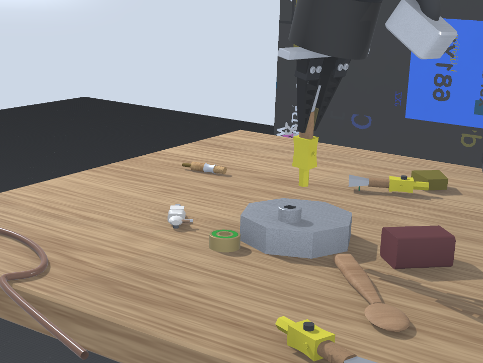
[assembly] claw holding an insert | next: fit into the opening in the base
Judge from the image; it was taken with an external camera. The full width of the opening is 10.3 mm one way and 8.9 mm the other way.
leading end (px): [303, 185]
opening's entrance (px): [290, 207]
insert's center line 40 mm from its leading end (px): [305, 137]
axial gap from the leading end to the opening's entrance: 20 mm
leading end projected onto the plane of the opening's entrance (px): [302, 209]
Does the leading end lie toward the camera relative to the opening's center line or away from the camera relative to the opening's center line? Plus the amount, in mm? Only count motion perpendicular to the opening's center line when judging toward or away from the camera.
Hard to tell from this view: probably between 7 mm toward and 5 mm away. A closer look or another angle would help.
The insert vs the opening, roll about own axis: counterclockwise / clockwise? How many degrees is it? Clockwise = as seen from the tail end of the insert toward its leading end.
Hard to tell from this view: probably between 29.0° clockwise and 14.0° counterclockwise. I'd look again from closer, or from another side.
